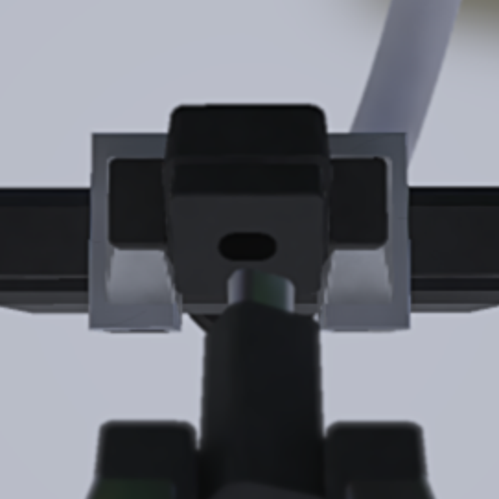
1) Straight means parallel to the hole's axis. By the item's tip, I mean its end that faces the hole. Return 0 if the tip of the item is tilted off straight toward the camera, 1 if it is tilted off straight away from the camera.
0
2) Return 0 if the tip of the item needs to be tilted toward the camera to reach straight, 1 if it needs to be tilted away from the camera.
1
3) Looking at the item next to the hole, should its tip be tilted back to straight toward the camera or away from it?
Its tip should be tilted back away from the camera.
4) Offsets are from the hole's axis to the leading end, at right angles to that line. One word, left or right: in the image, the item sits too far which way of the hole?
right
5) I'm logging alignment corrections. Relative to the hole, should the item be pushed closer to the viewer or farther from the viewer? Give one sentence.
It should be pushed farther from the viewer.
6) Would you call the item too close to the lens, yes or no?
Yes
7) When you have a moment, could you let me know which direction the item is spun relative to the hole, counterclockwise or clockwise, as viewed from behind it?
Clockwise
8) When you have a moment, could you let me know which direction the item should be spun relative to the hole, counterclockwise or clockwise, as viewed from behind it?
Counterclockwise
